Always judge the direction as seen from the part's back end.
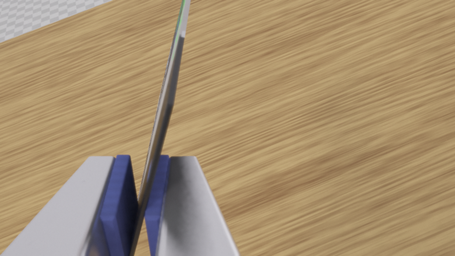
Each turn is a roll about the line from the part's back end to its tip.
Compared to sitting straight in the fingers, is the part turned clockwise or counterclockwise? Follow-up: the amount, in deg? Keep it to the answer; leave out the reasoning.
Clockwise, 16 degrees
